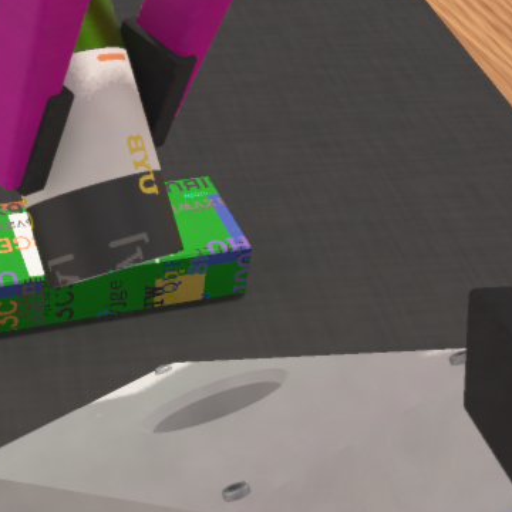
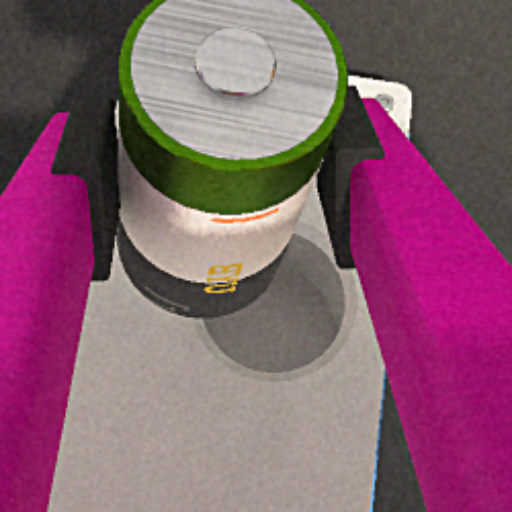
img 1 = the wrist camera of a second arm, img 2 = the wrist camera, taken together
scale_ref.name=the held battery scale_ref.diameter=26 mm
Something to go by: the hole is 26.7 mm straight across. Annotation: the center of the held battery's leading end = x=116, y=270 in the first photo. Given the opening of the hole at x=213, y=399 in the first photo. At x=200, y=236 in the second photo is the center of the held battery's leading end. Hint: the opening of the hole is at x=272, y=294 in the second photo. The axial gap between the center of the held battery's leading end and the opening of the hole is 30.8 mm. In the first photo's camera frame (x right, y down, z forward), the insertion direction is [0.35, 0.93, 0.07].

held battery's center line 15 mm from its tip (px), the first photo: x=94, y=192
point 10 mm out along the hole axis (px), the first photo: x=195, y=351
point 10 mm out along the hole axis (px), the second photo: x=274, y=276
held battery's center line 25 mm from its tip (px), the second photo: x=215, y=164
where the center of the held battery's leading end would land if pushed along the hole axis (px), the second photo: x=206, y=298
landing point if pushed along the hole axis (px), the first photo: x=175, y=425

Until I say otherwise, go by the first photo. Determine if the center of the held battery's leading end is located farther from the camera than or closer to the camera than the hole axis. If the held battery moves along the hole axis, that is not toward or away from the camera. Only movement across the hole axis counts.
closer

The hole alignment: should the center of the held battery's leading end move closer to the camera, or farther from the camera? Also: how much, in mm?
8 mm farther

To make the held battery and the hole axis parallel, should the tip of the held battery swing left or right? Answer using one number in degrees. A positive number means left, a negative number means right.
-4.3

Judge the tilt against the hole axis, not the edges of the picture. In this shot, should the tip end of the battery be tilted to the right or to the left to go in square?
It should be tilted to the right.

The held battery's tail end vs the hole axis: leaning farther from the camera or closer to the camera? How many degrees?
5.0° farther

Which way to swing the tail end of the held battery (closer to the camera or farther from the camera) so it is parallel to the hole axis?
closer

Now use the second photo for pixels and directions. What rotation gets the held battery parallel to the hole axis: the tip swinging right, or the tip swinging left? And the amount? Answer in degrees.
6.5° right

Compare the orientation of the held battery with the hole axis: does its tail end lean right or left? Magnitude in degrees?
6.5° right
